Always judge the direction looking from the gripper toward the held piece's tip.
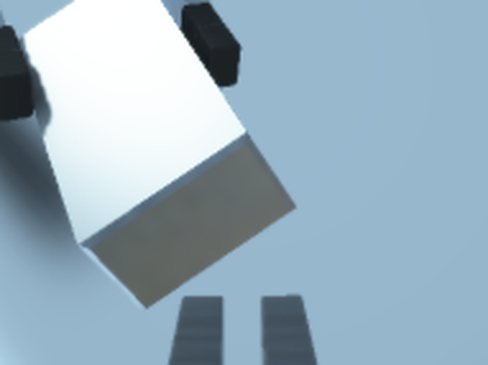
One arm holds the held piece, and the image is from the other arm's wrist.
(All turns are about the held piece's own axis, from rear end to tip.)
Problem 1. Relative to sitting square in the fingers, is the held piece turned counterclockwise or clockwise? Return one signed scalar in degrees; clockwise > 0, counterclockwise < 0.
31.5
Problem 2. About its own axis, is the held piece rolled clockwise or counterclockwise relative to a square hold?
clockwise
